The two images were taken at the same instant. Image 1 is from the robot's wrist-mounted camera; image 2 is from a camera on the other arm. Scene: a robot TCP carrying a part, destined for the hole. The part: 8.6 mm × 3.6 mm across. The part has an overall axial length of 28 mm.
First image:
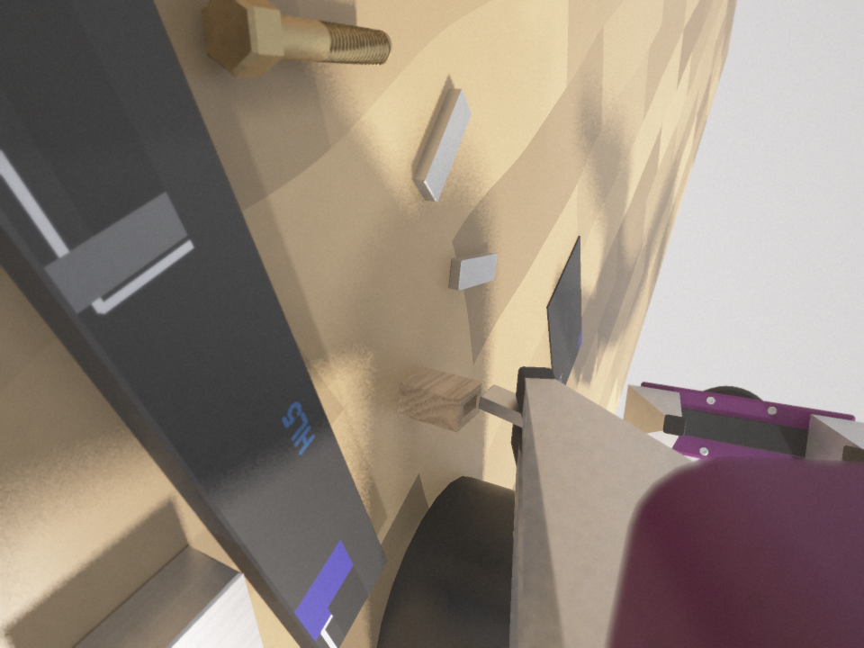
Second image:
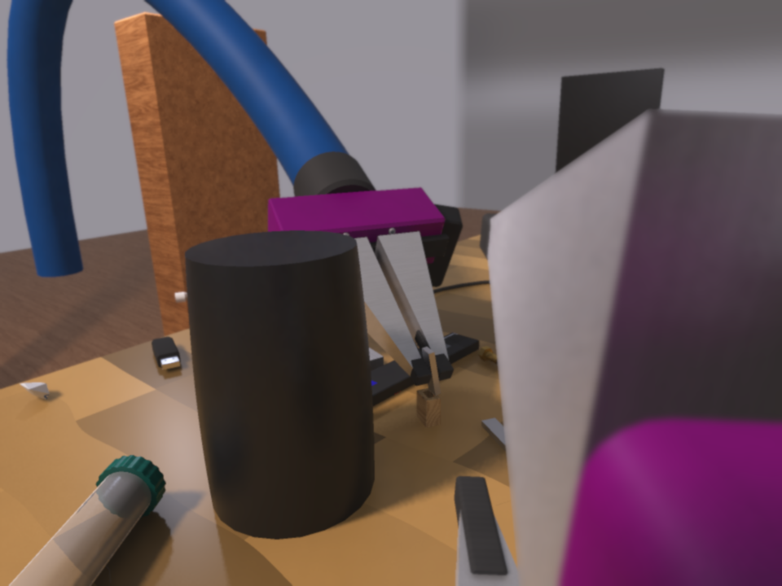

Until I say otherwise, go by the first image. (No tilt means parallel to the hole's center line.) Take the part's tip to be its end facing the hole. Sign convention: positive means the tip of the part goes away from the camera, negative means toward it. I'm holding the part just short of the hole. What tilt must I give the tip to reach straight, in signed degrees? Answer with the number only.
4

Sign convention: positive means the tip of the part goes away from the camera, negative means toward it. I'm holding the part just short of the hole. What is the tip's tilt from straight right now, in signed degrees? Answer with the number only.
-4

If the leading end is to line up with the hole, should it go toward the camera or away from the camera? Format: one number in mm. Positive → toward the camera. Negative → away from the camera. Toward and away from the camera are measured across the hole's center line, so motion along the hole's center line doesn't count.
2.0

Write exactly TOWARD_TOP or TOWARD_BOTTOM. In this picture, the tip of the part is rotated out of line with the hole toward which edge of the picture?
TOWARD_TOP

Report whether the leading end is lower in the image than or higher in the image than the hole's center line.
Higher

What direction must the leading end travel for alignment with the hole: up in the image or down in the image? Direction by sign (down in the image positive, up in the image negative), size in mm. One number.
3.7
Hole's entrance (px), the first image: [470, 406]
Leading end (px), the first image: [485, 395]
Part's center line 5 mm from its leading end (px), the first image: [502, 403]
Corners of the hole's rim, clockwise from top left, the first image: [464, 405], [478, 394], [476, 407], [462, 419]
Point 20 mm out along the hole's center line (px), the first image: [545, 427]
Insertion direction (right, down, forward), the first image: [-0.88, -0.19, 0.43]
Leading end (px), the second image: [434, 391]
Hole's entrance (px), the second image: [428, 393]
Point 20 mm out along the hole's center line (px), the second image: [428, 362]
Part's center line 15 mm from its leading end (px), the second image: [431, 369]
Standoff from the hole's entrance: 2.5 mm
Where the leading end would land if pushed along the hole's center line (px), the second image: [434, 395]
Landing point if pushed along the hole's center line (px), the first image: [476, 393]

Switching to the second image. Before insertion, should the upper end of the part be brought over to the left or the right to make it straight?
right
